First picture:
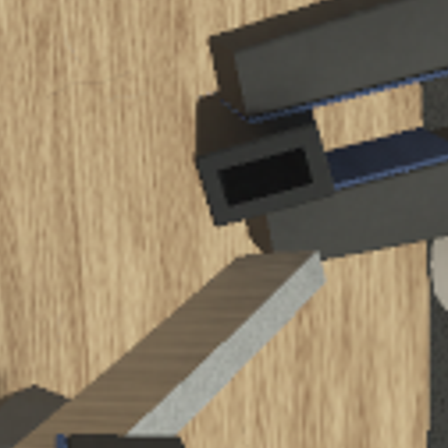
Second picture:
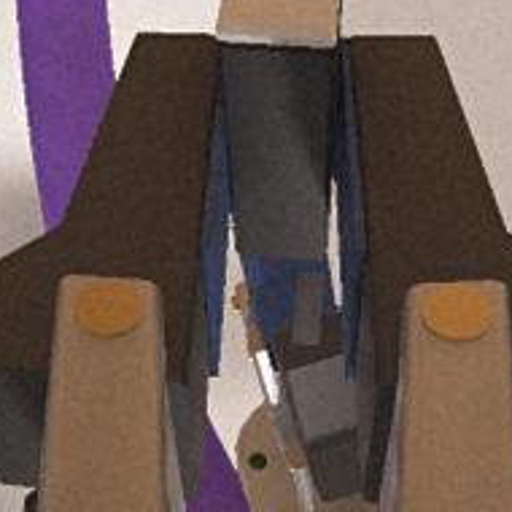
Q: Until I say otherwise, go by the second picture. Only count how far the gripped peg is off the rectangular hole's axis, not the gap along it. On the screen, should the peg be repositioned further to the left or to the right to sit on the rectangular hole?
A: It should be repositioned further to the left.
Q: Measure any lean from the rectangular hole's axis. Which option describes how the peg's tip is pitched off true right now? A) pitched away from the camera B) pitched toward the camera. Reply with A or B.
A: B
